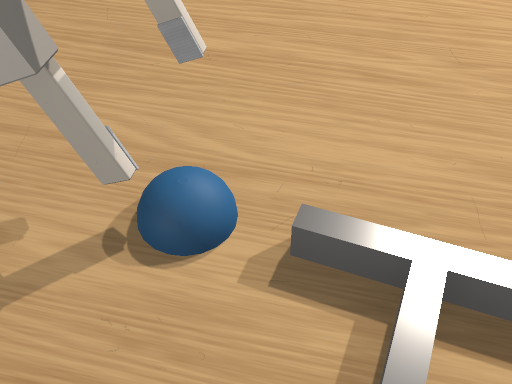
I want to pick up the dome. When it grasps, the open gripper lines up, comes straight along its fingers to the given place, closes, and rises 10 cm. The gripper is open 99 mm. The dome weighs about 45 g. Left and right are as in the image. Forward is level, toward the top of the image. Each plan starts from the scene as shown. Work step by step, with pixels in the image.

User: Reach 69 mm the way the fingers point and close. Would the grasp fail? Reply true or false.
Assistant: Open fingertips: [192, 260] and [240, 146]
Their height above the table: 25 mm
Way in: clear.
The fingers overlap it by 11 mm from their tips.
They meet a corner or a slope.
That's too steep for friction to hold.
Answer: true

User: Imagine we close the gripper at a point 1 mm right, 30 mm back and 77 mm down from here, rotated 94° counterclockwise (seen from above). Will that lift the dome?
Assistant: Open fingertips: [96, 230] and [254, 252]
Their height above the table: 11 mm
Way in: clear.
The fingers overlap it by 7 mm from their tips.
They meet a corner or a slope.
That's too steep for friction to hold.
Answer: No.
